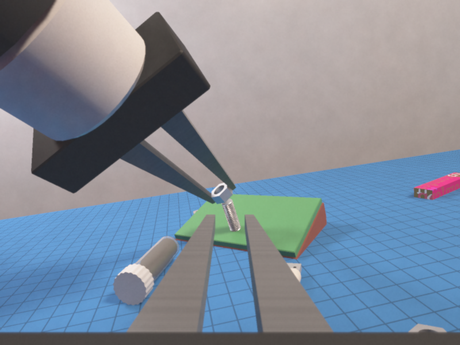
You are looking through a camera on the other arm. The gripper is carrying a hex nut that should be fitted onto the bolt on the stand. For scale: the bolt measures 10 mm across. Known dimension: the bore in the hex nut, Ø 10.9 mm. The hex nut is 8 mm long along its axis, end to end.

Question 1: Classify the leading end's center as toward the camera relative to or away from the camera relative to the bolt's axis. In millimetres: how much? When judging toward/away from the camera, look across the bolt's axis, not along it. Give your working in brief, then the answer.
Leading end at (225, 196), bolt at (226, 201)
Gap along the axis ≈ 4.9 mm
Pushed straight on, it lands at (226, 201)
Its miss has a component of 0.1 px away from the camera
Scale that way ≈ 0.57 px/mm
Offset = 0.1 / 0.57 = 0.2 mm
Answer: away, 0.2 mm

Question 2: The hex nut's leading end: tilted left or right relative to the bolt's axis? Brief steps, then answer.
Leading end at (225, 196)
10 mm back along its center line: (218, 188)
If it were straight, that would be at (221, 186)
The difference has a component of 4.1 px left
At about 1.2 px/mm, that's 4.1 / 1.2 = 3.4 mm
Its tail end leans asin(3.4 / 10) = 20° that way, so its leading end points right
Answer: right
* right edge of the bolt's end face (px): (232, 199)
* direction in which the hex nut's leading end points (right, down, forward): [0.58, 0.71, 0.40]
